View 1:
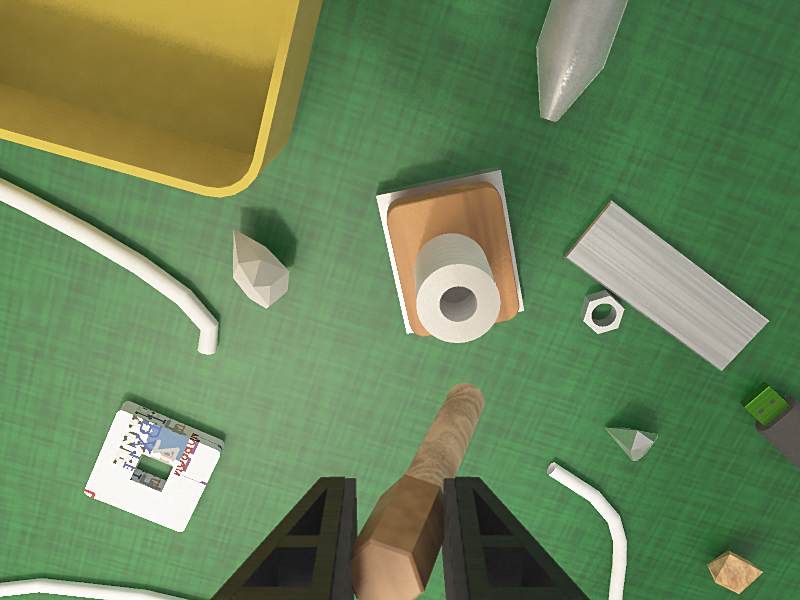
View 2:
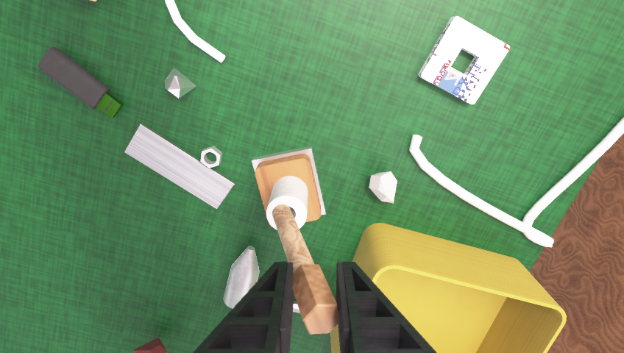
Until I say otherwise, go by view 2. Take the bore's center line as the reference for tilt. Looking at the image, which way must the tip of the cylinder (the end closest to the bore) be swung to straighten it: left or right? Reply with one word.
right
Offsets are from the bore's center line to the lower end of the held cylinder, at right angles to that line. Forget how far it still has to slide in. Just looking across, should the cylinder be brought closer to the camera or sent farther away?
farther away
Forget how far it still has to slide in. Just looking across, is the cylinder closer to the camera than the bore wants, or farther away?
closer
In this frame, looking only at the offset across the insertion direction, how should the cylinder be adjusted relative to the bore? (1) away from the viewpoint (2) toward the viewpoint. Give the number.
1
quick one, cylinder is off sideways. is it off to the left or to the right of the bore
to the left
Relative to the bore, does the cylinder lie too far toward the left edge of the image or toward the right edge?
It lies too far toward the left edge.
